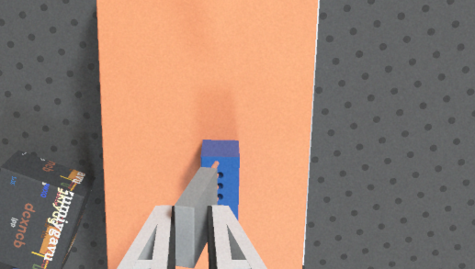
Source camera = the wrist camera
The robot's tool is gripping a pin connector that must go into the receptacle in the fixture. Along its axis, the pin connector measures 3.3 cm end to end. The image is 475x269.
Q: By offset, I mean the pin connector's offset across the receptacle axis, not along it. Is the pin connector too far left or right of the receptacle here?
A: left

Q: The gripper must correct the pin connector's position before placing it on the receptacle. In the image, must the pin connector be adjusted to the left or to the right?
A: To the right

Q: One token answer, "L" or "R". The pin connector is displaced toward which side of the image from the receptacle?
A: L

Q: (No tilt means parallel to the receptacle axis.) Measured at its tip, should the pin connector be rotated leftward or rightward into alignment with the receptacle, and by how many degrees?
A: Leftward, 12°

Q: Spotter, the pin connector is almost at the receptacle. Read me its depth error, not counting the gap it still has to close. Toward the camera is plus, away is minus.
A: +9 mm

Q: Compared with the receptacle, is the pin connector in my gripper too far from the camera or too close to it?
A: It's too close to the camera.

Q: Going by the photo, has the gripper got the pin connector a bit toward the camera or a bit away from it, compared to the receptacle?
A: A bit toward the camera, 9 mm.
